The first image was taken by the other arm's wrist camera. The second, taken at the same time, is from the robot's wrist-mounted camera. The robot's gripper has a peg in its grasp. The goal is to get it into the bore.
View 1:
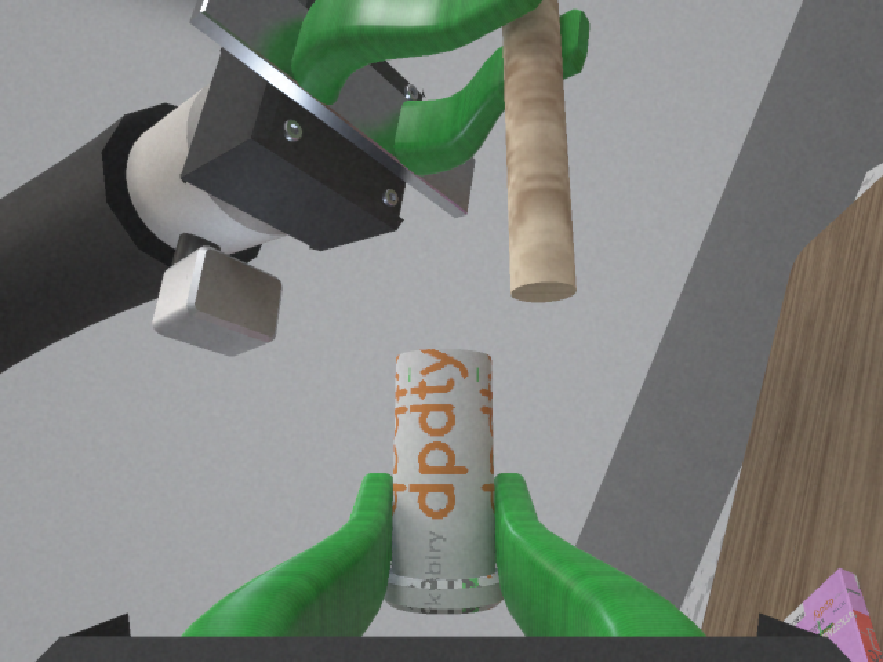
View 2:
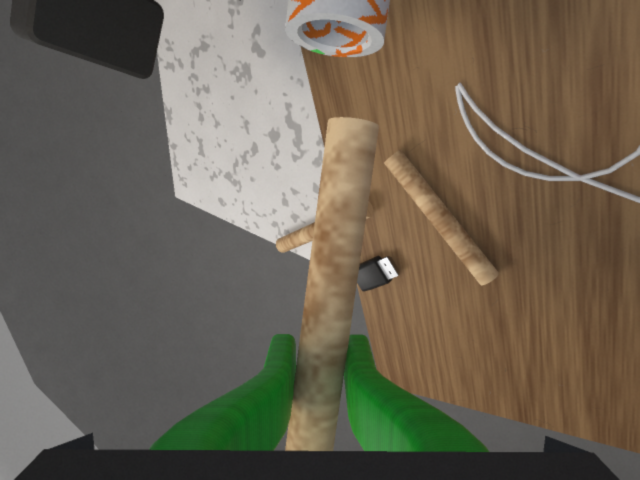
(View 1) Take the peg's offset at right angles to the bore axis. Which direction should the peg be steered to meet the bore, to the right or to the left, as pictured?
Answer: It should be steered to the left.
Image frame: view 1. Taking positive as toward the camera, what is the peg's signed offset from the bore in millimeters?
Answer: +5.0 mm
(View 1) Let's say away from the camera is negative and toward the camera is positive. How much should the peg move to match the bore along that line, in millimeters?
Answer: -5.0 mm
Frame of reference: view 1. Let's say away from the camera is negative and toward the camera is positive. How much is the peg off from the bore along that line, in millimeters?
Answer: +5.0 mm
